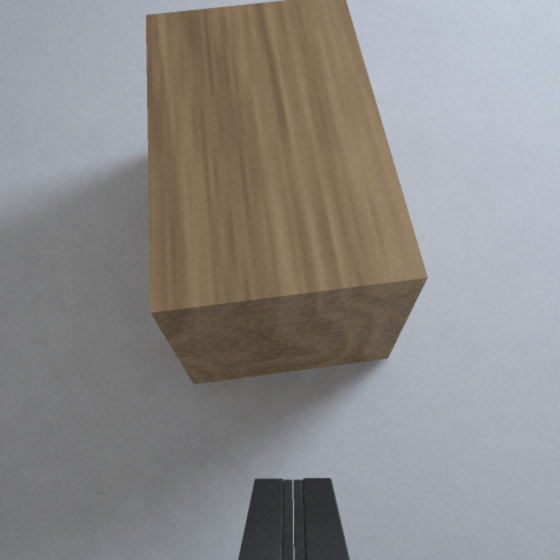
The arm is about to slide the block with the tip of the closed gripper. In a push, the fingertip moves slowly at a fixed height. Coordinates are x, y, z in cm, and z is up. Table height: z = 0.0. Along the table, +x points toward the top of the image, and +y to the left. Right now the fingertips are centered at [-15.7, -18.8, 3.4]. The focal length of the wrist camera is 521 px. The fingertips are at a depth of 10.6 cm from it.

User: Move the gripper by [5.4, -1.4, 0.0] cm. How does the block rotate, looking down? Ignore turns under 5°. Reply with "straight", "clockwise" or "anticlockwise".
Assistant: anticlockwise

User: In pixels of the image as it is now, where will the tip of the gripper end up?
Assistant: [346, 279]

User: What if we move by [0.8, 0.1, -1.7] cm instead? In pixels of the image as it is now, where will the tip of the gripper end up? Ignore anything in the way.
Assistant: [287, 486]

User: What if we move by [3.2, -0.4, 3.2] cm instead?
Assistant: [311, 304]

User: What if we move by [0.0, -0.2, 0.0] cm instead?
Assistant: [303, 516]
